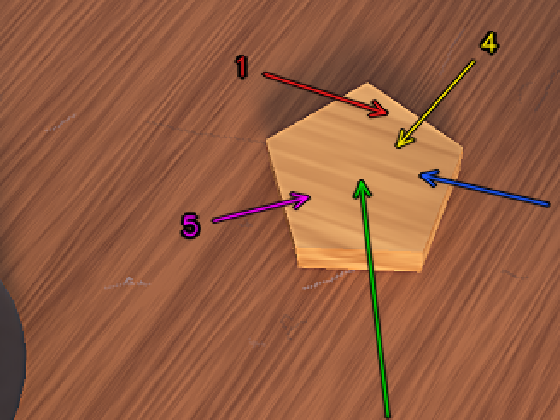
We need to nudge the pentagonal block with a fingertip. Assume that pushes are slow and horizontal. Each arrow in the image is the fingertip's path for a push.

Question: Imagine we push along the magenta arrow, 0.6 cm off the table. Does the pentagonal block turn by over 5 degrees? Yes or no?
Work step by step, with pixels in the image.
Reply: The push goes from (214, 220) to (306, 197).
In the image, it goes mostly right.
The center of mass is at (363, 183).
The push's line passes through the center of mass.
Pushing right, through the center of mass, slides it with almost no turn.
Answer: No
